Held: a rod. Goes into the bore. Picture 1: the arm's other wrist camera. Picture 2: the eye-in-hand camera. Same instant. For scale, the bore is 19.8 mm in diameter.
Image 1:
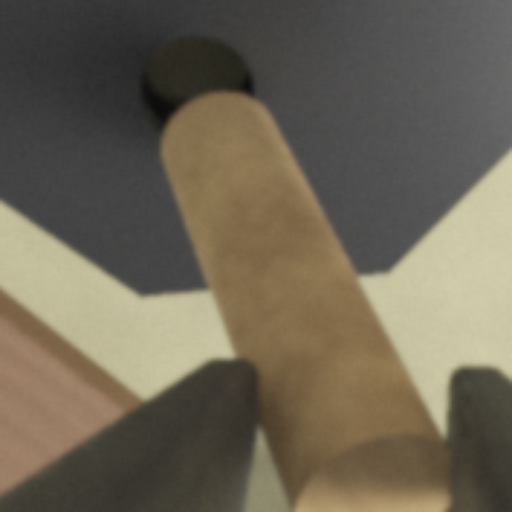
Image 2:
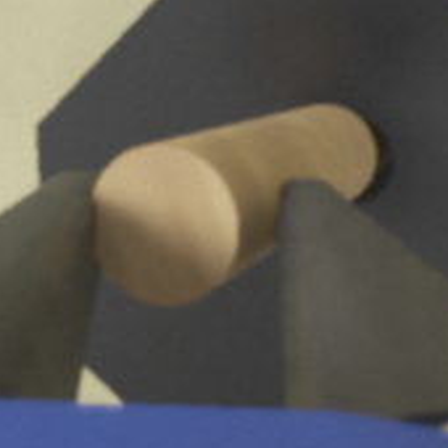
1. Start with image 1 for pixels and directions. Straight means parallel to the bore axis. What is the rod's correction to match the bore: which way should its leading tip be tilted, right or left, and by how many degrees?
Right, 11 degrees
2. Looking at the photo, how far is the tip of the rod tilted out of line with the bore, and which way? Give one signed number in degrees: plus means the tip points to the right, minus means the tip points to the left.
-11°
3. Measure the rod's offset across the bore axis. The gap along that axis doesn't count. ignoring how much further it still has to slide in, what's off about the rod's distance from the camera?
it's too far
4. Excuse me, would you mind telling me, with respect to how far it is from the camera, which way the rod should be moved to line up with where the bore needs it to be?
Nearer the camera
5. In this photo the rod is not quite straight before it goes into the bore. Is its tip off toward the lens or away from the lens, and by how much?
Toward the lens, 9°
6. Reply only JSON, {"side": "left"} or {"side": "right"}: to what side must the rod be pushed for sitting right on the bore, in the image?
{"side": "left"}
